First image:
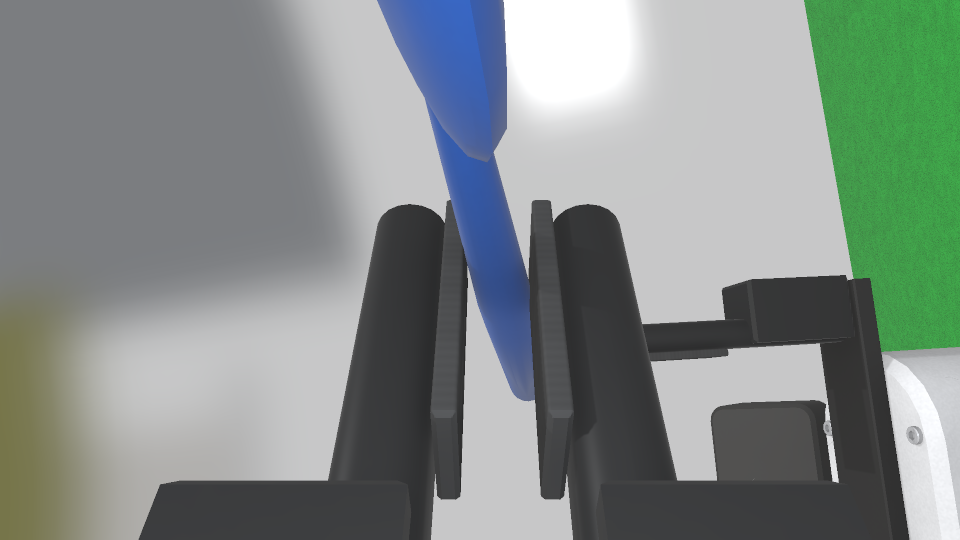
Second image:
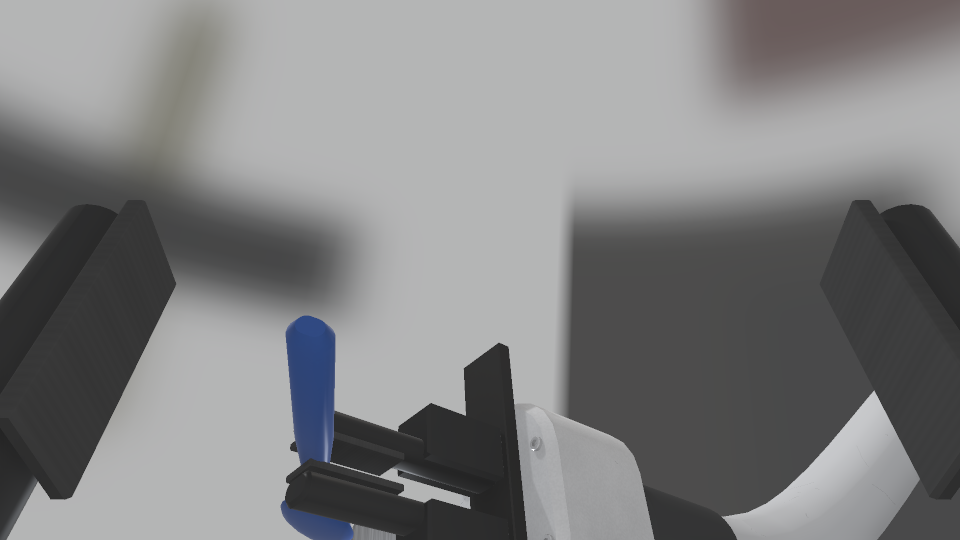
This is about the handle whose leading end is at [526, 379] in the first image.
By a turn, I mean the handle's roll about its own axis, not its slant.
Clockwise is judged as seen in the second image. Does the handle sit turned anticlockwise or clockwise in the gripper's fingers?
Clockwise

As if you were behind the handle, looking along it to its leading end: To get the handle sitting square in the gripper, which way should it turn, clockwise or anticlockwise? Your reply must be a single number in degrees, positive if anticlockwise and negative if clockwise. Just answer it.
-19

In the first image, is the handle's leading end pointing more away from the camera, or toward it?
Away

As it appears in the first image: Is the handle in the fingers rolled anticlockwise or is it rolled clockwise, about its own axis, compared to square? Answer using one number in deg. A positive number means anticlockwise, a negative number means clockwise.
19

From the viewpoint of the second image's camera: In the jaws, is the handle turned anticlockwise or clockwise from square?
Clockwise
